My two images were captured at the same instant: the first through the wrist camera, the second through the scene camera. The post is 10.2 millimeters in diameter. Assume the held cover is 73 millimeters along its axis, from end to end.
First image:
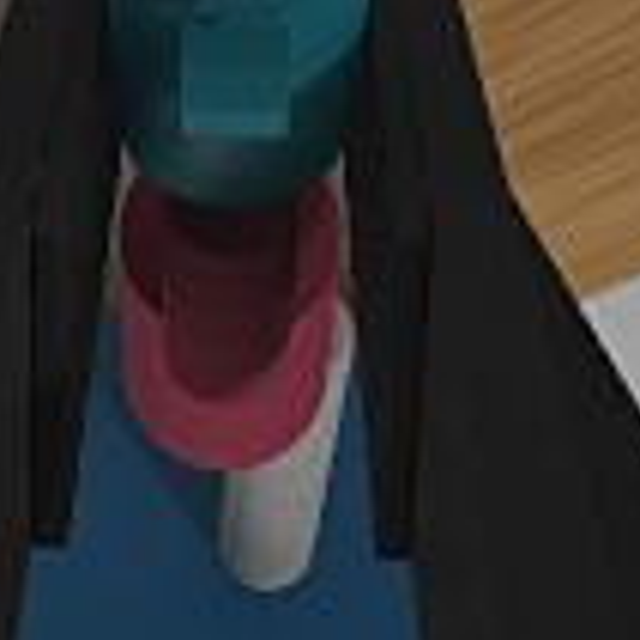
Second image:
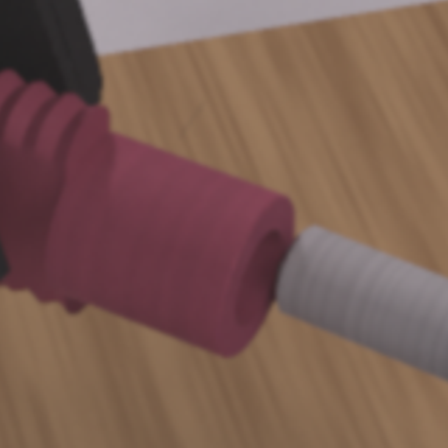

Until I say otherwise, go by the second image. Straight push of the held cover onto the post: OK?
No. Tilt the held cover's rear end 3 degrees to the far side, pivoting on its leading end. Shift the held cover 0.0025 m toward the top of the picture and 0.0074 m to the far side. Then guide it straight on.
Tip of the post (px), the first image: (300, 329)
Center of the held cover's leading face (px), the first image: (226, 361)
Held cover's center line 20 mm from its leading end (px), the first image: (230, 234)
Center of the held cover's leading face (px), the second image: (258, 277)
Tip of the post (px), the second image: (293, 267)
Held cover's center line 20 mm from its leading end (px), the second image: (95, 214)
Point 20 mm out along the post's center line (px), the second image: (137, 203)
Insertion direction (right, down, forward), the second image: [0.87, 0.32, -0.37]
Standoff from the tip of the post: 0.0006 m
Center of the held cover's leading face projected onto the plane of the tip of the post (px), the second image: (263, 279)
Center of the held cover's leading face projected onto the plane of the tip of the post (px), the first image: (226, 365)

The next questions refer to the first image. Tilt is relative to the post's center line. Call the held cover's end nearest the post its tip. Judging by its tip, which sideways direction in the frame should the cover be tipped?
Left

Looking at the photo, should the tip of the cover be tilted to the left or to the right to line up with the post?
To the left.
